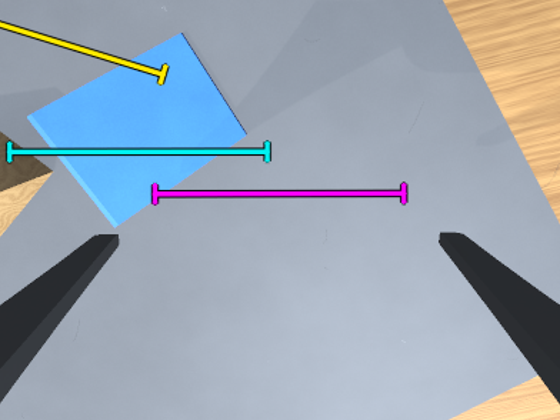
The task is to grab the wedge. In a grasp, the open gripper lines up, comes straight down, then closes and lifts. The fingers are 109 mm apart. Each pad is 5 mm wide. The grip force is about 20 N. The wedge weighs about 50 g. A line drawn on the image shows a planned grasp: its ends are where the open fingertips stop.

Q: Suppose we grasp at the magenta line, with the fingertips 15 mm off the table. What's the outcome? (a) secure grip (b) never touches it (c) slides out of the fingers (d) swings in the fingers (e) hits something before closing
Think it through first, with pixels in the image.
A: Open fingertips: (155, 194) and (403, 193)
Way in: a finger hits the wedge at (129, 213).
Answer: e
